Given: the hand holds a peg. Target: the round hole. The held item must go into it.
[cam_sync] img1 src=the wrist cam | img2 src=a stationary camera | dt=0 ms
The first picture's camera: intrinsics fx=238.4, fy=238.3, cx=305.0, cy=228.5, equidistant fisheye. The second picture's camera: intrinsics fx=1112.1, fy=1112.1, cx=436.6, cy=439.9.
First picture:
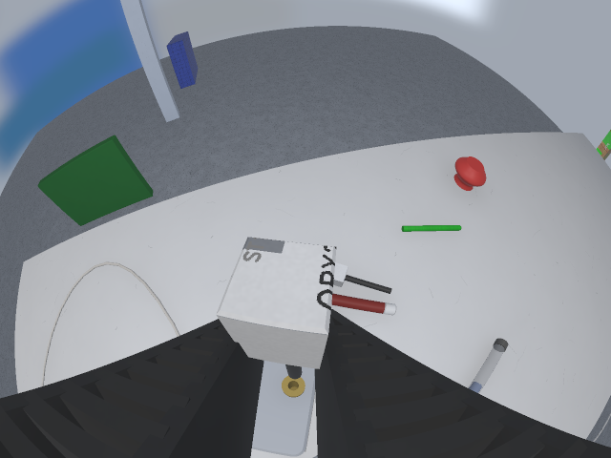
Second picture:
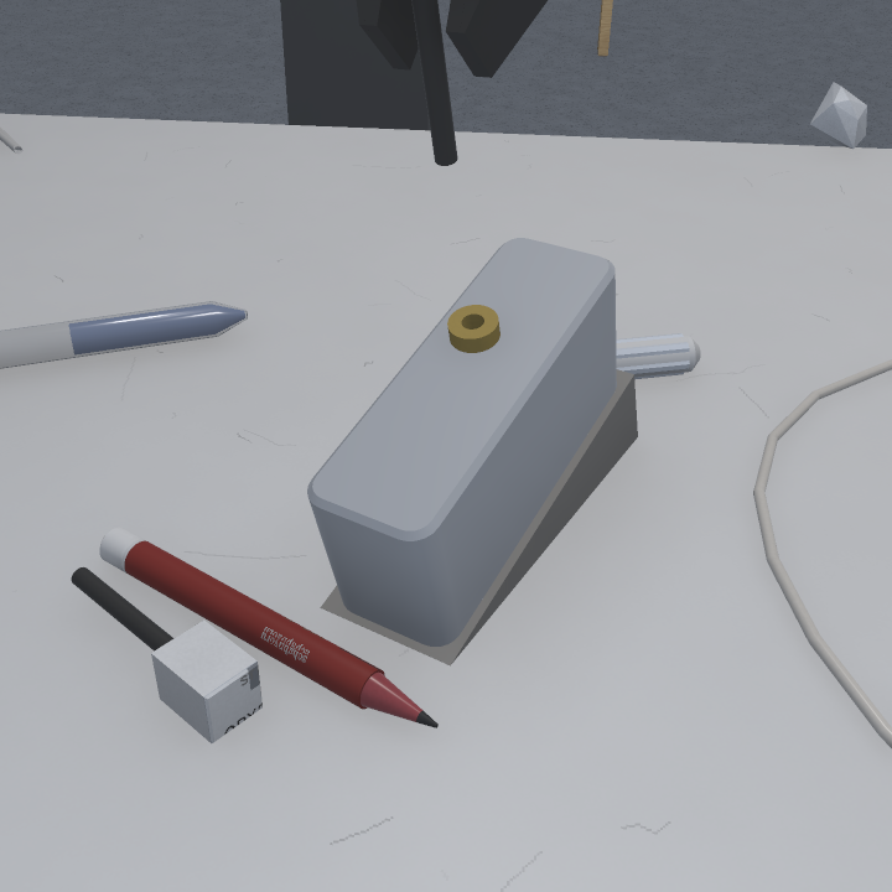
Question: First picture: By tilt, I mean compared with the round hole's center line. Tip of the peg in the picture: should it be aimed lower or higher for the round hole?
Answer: higher
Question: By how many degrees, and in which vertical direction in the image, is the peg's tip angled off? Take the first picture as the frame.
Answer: 2° down
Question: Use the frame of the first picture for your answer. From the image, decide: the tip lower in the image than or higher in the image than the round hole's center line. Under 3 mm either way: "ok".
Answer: ok
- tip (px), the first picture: (294, 372)
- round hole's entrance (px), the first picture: (293, 385)
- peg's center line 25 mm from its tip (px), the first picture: (291, 351)
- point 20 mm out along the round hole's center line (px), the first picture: (292, 379)
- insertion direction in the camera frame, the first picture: [-0.02, 0.71, 0.71]
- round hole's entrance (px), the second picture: (472, 321)
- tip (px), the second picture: (446, 159)
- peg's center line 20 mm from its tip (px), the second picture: (434, 70)
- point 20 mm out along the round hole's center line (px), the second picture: (463, 252)
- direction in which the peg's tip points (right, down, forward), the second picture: [0.12, 0.65, 0.75]
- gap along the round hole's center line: 42.9 mm
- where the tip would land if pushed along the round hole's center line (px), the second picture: (468, 318)
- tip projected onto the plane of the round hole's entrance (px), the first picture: (296, 387)
